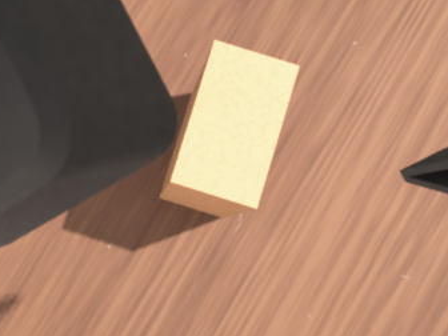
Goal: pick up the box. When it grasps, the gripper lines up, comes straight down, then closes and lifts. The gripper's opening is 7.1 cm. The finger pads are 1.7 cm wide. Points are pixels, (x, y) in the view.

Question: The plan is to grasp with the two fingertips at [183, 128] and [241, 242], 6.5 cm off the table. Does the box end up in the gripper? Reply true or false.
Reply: false
